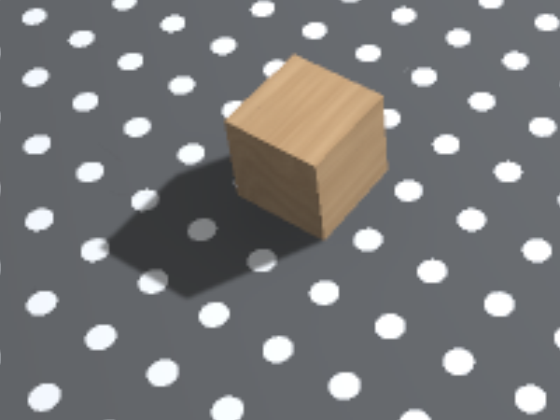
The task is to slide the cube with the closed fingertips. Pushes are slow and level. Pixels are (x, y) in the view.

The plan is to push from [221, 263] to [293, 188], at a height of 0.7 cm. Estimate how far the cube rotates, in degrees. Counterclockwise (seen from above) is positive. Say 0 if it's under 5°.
0
